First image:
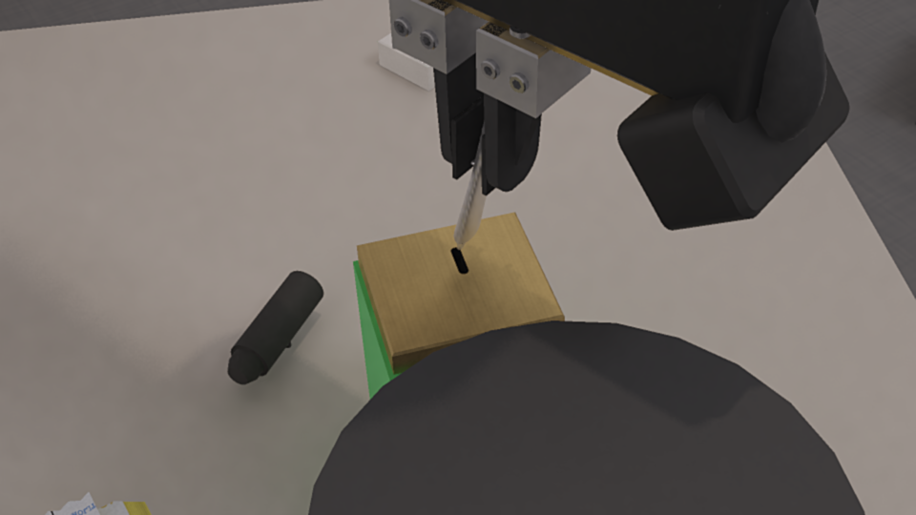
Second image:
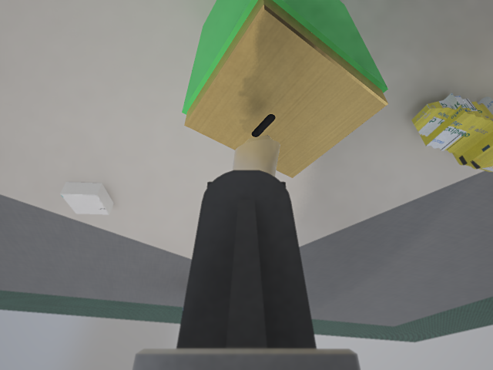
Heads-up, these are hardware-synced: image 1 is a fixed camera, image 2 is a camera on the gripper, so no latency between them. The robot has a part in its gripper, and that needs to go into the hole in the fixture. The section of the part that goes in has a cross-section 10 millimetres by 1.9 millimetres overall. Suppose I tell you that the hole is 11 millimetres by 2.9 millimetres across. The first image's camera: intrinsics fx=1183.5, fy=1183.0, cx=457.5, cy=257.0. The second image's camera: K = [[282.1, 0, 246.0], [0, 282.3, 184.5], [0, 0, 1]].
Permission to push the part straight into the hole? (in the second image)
No. Swing the part's rear end 5° to the right and 11° further from the camera, pivoting on its tip. Twist it 38° anticlockwise, as seen from its rear end. Move the part 2 mm to the right. Then push it straight in.
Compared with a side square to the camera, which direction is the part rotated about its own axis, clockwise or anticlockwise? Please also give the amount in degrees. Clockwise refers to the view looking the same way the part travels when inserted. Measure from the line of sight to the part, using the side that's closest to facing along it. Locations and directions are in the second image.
anticlockwise, 23°
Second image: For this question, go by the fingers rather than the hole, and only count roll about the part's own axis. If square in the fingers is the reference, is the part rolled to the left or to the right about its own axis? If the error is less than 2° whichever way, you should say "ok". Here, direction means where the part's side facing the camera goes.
left
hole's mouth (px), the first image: (459, 260)
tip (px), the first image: (463, 241)
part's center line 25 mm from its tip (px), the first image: (481, 175)
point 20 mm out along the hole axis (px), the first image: (457, 206)
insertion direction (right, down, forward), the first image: [0.02, 0.71, 0.70]
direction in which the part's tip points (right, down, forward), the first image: [-0.18, 0.67, 0.72]
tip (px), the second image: (258, 138)
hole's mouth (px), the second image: (263, 126)
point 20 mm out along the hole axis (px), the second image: (264, 173)
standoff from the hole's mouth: 6 mm
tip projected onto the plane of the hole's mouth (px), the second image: (258, 125)
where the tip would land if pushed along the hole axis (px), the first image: (464, 257)
